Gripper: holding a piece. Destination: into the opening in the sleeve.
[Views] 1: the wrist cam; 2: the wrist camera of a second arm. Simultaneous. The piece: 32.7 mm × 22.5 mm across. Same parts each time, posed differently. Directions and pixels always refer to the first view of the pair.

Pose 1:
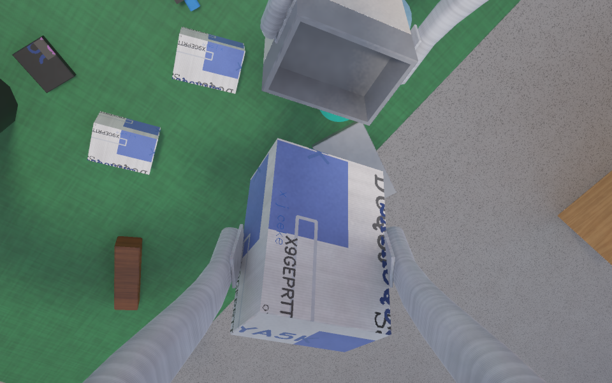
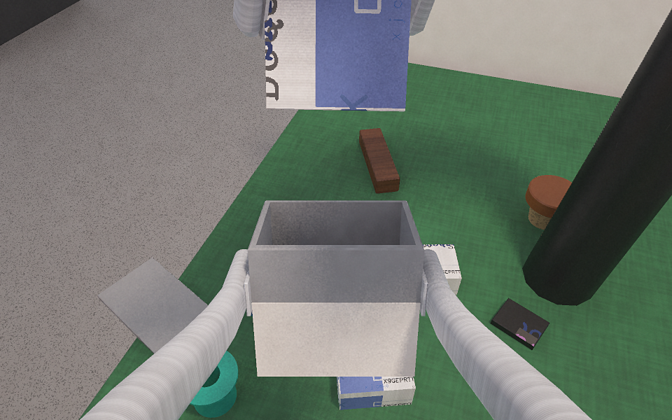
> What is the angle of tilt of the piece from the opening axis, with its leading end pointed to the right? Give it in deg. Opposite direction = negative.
4.1
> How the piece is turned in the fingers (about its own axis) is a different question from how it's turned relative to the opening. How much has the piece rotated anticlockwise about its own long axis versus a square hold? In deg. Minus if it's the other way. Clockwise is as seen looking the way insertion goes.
-25.3
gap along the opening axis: 24.5 mm

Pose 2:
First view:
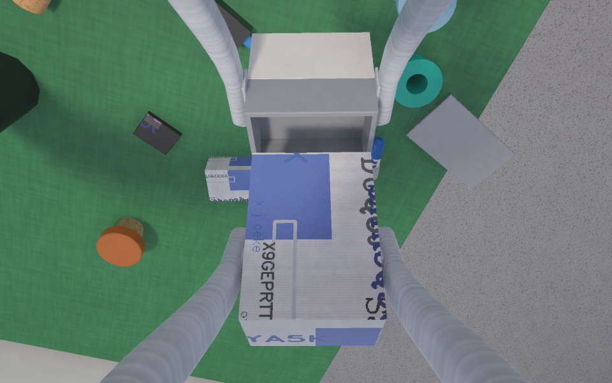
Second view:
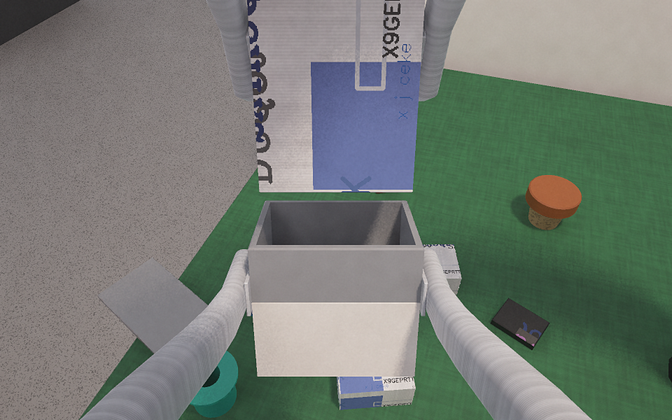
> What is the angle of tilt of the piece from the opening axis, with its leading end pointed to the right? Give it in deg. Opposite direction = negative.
0.0
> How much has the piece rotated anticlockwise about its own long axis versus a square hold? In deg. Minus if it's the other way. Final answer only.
0.0
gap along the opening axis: 11.8 mm

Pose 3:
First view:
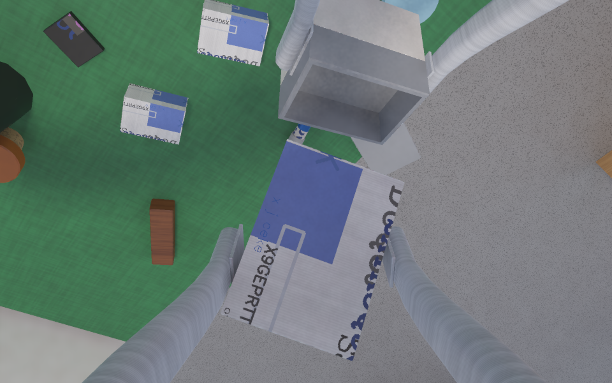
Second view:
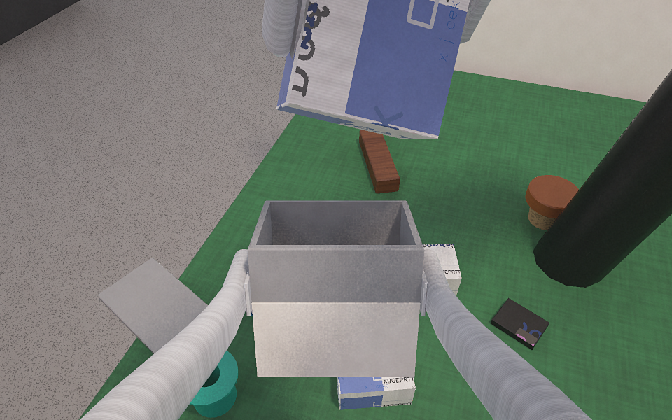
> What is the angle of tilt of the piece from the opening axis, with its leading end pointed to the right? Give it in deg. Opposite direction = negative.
18.2
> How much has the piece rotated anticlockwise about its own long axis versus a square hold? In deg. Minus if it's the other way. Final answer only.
-7.8
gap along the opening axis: 23.9 mm

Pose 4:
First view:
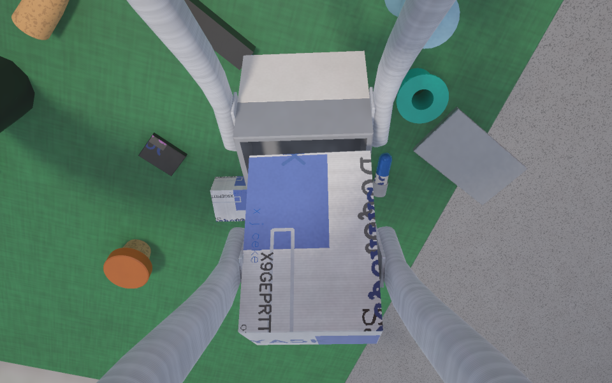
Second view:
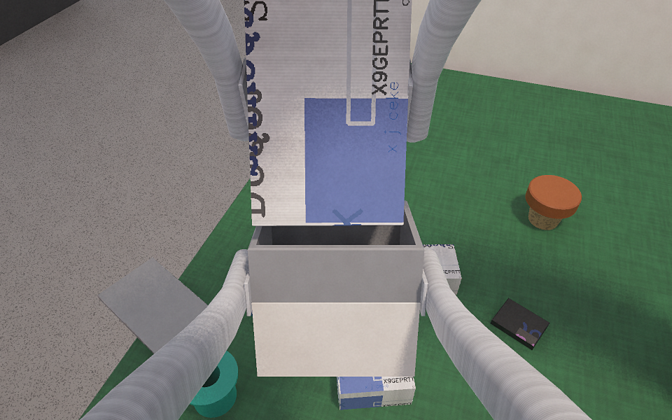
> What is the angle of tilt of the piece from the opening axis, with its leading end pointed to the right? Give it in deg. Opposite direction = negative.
-0.1
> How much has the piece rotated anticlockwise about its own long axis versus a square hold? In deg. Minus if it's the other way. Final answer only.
4.0
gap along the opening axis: 2.9 mm

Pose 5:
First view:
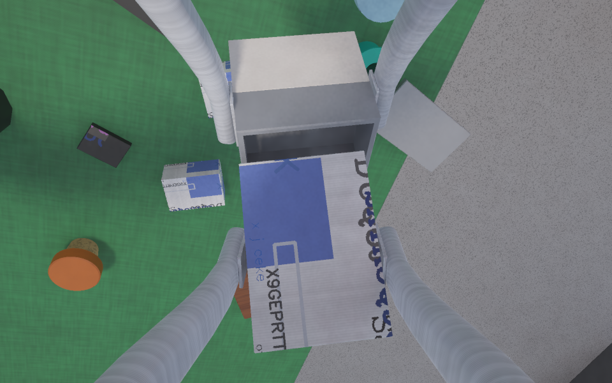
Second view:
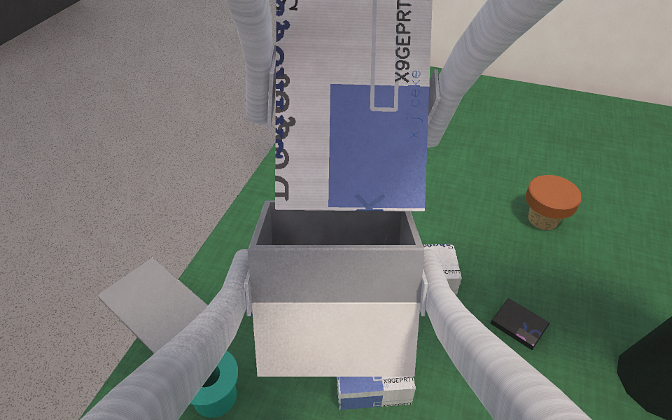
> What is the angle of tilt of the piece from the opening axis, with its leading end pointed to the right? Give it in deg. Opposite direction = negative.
3.3
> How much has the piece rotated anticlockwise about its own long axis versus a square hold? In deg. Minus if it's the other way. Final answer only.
-1.5
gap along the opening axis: 4.2 mm

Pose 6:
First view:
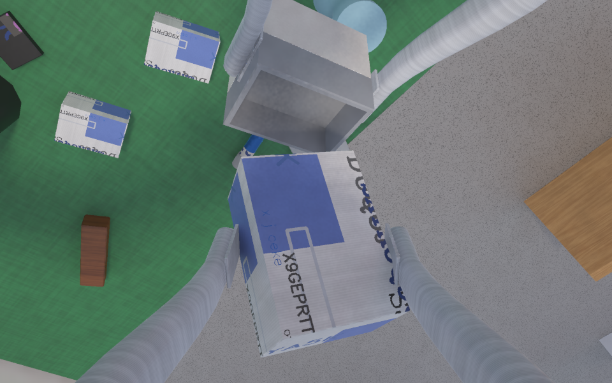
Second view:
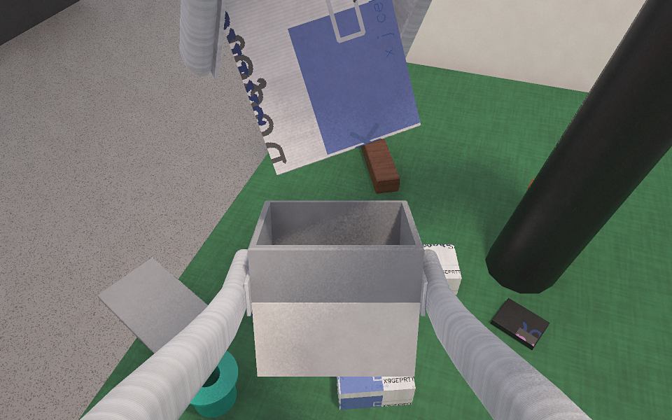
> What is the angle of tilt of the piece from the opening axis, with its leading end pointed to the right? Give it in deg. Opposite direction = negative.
-15.1
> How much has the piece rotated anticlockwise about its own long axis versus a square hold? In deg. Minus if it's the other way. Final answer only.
-18.6
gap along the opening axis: 19.7 mm
